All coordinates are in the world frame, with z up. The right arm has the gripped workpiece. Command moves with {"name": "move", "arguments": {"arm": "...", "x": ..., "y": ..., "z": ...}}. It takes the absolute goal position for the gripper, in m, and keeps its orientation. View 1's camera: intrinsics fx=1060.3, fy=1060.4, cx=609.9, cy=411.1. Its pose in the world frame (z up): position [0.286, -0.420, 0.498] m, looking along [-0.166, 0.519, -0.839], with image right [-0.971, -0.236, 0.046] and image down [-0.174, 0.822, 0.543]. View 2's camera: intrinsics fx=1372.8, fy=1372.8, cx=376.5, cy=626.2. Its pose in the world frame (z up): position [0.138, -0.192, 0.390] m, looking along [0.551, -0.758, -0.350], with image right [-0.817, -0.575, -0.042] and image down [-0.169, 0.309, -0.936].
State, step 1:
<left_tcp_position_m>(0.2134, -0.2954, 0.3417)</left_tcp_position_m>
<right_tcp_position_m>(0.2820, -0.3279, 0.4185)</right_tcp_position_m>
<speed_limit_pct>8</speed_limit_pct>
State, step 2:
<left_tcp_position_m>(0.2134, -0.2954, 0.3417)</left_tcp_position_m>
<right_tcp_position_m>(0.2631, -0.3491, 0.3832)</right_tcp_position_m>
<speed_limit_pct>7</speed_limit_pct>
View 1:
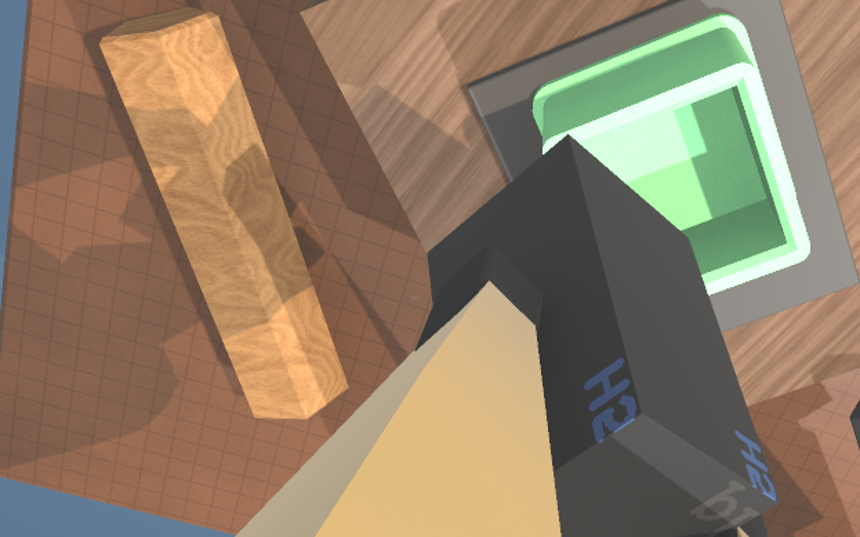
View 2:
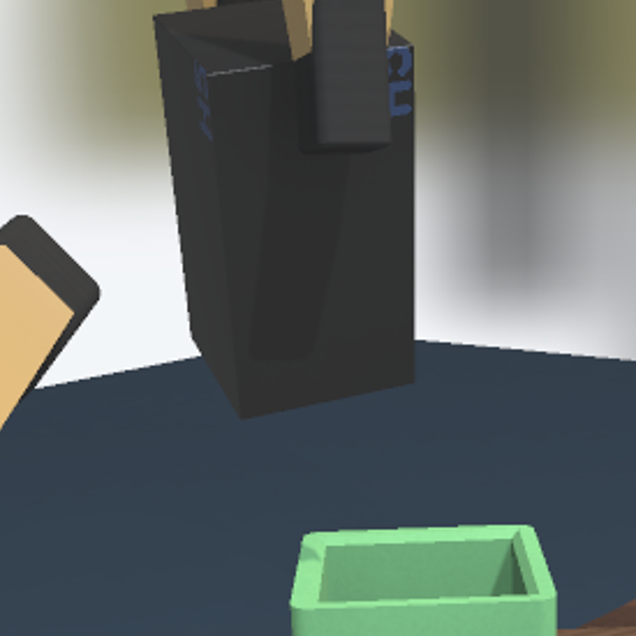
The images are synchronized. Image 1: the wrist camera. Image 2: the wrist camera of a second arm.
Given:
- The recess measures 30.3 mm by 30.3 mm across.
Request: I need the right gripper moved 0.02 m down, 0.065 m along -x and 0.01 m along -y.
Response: {"name": "move", "arguments": {"arm": "right", "x": 0.1981, "y": -0.3591, "z": 0.3632}}

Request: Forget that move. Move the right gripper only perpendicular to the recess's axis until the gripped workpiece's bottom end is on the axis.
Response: {"name": "move", "arguments": {"arm": "right", "x": 0.2416, "y": -0.3486, "z": 0.3832}}
